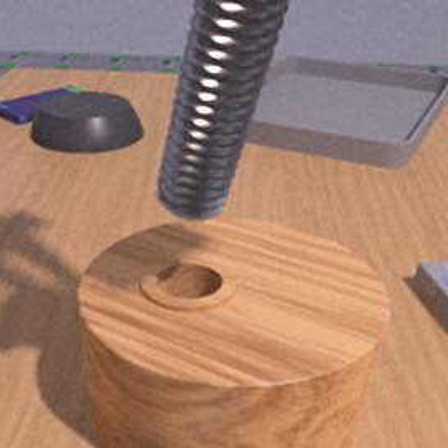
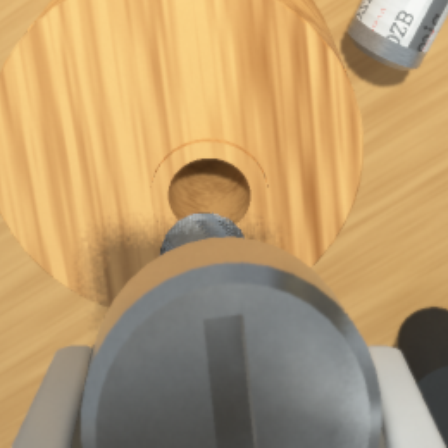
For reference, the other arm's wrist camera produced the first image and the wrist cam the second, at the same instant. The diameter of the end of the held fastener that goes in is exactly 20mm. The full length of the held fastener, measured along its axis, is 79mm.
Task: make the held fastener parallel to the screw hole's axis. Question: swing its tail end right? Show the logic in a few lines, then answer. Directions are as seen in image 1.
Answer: Tip at (189, 198)
30 mm back along its center line: (216, 96)
If it were straight, that would be at (192, 80)
The difference has a component of 24.5 px right
At about 4.15 px/mm, that's 24.5 / 4.15 = 5.9 mm
Its tail end leans asin(5.9 / 30) = 11° that way, so its tip points left
So: no

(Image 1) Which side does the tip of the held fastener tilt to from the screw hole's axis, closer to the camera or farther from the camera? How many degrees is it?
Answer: farther, 15°

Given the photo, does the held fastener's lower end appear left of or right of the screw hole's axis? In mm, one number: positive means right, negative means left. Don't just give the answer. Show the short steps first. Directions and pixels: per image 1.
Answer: Tip at (189, 198), screw hole at (189, 280)
Gap along the axis ≈ 25.4 mm
Pushed straight in, it lands at (188, 278)
Its miss has a component of 0.7 px left
Scale that way ≈ 3.28 px/mm
Offset = 0.7 / 3.28 = 0.2 mm
So: -0.2

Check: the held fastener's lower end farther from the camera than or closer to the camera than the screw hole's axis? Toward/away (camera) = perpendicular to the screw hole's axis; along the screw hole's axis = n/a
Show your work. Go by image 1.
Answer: Image 1: tip at (189, 198), screw hole at (189, 280)
Image 2: tip at (203, 256), screw hole at (209, 196)
Let g be the gap along the axis, d the offset away from image 1's camera, and s the offset to the right in image 1
s ≈ -0.2 mm
In image 1 it looks 22.3 mm out along the axis: 0.86 g + 0.51 d = 22.3
In image 2 it looks -0.6 mm across the axis (right is positive): -0.76 d - 0.65 s = -0.6
Solving: g = 25.4 mm, d = 1.0 mm
So: farther
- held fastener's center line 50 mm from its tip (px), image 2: (219, 339)
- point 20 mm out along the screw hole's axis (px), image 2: (207, 240)
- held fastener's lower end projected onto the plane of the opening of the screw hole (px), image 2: (206, 198)

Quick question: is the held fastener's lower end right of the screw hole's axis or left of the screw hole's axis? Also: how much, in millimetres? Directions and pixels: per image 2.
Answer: left, 0.6 mm

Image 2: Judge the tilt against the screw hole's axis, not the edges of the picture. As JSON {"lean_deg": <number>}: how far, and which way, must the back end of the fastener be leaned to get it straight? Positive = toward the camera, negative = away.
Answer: {"lean_deg": -18}

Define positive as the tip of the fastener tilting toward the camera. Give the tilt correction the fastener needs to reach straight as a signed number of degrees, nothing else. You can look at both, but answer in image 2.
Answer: 18
